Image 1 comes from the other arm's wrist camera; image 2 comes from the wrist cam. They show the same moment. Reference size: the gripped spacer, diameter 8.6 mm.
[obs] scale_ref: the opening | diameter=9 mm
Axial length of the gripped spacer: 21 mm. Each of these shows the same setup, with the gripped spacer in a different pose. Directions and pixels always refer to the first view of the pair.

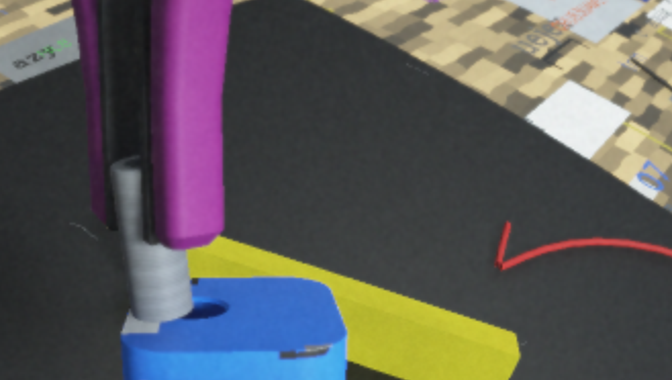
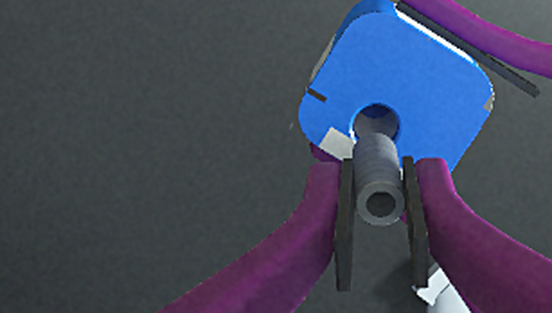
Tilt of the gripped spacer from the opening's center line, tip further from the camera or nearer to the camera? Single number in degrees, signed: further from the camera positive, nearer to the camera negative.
5
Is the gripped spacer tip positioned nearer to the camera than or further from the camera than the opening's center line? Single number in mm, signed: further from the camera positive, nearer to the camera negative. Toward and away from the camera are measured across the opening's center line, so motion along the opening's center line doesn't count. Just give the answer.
-2.1
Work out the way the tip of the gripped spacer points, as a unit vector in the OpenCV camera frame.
[0.10, 0.91, 0.40]

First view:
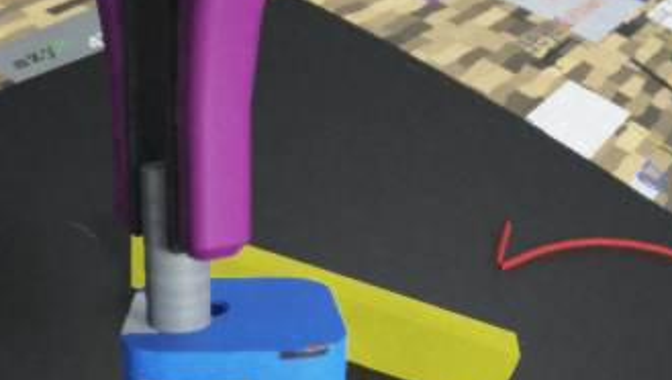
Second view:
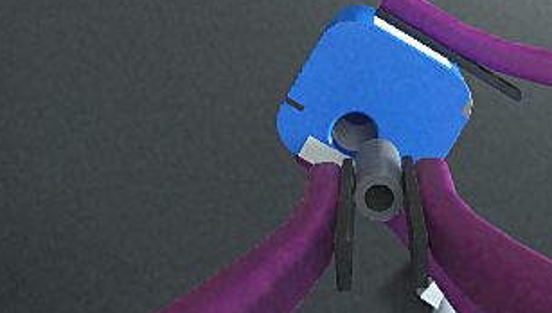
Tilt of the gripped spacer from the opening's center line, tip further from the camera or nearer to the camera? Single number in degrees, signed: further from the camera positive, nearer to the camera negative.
1
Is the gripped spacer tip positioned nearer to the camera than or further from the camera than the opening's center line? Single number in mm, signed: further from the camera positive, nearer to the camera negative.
-6.2
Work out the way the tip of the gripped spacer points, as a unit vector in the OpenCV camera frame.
[0.01, 0.95, 0.33]

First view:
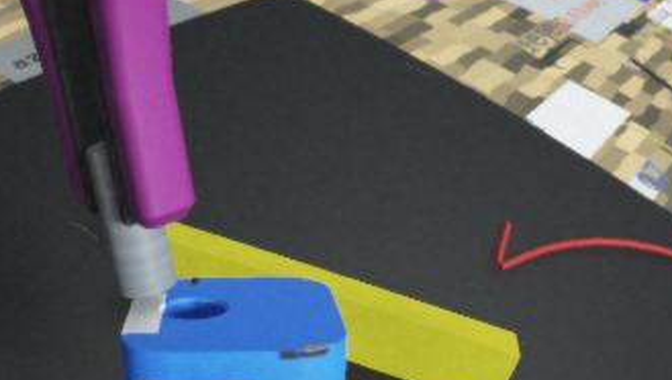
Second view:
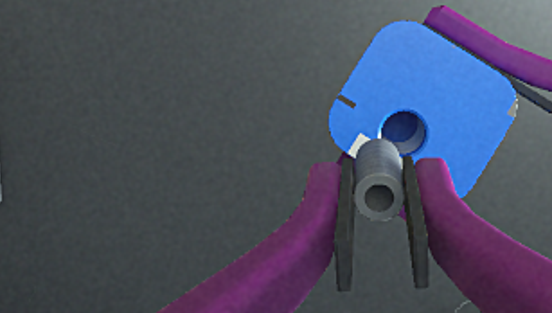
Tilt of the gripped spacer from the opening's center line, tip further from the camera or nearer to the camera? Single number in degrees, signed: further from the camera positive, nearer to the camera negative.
5
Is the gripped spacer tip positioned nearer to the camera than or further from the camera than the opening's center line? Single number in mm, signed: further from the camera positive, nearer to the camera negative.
2.4
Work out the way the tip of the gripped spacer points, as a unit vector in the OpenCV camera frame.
[0.16, 0.91, 0.39]
